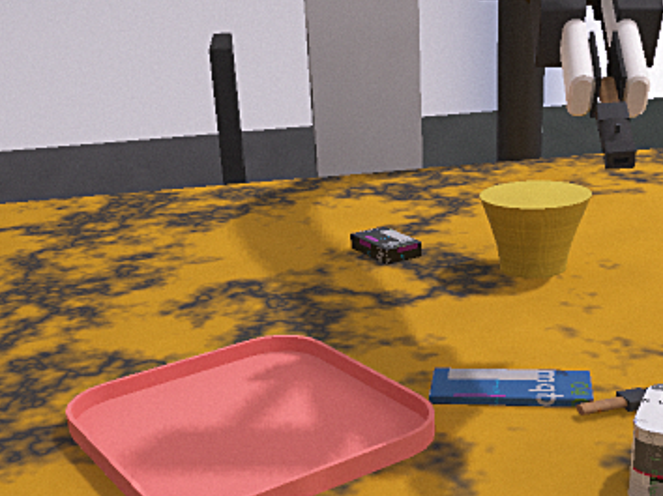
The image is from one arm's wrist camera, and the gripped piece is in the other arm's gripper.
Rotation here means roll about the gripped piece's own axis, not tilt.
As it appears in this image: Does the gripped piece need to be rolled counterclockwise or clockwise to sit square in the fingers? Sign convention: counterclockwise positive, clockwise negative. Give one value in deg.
-6
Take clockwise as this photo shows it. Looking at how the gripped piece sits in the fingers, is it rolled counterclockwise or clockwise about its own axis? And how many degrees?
6° counterclockwise
